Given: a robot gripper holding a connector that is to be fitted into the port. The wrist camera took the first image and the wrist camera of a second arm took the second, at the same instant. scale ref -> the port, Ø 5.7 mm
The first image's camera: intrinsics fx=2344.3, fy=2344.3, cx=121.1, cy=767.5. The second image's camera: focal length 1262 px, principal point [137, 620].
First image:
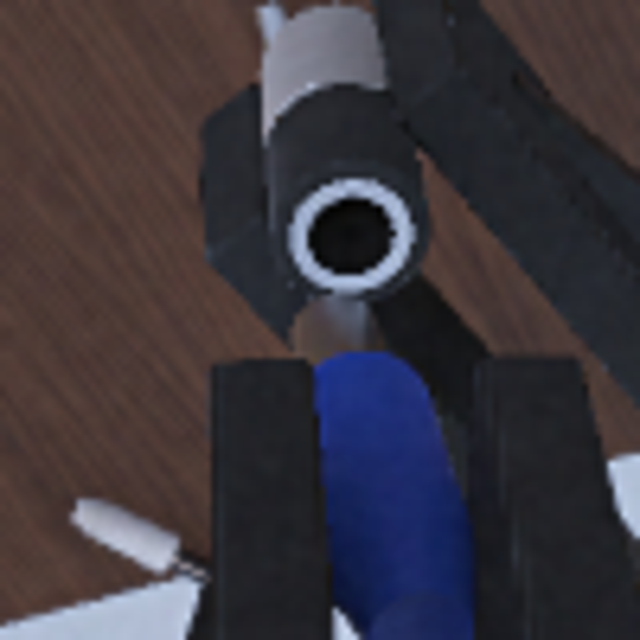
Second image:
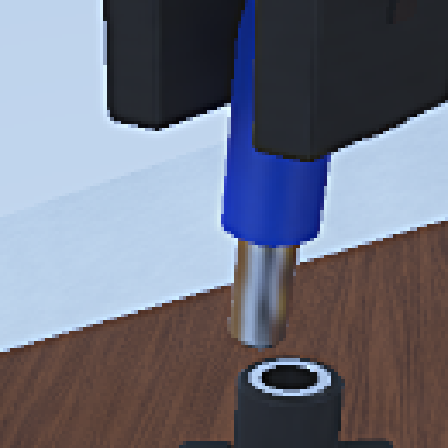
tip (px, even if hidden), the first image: [332, 326]
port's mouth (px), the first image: [351, 236]
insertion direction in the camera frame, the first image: [0.02, -0.64, 0.77]
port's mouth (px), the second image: [289, 378]
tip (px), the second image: [257, 339]
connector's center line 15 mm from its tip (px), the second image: [275, 180]
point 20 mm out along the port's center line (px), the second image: [300, 168]
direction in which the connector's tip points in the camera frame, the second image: [-0.04, 0.77, 0.64]
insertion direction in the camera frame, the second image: [0.03, 0.80, 0.59]
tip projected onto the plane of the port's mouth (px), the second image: [255, 387]
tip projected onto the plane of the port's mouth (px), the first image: [328, 288]

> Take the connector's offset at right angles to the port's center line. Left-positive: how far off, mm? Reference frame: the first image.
1.8 mm

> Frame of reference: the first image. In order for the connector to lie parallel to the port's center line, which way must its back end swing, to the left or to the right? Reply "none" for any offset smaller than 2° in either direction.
left

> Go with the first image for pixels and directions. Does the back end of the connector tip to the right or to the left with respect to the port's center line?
right

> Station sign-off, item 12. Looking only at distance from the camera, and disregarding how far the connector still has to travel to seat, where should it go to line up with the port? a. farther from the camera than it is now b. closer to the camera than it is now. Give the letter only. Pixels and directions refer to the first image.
b
